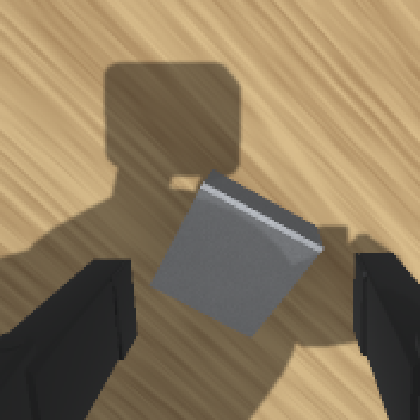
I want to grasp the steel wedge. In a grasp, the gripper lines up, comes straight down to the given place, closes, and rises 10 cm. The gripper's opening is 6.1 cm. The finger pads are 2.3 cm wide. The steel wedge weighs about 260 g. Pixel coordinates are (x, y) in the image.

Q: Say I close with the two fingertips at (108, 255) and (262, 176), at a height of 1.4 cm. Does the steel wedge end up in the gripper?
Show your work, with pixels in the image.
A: Way in: clear.
The fingers overlap it by 1.1 cm from their tips.
They meet a corner or a slope.
That's too steep for friction to hold.
Answer: No
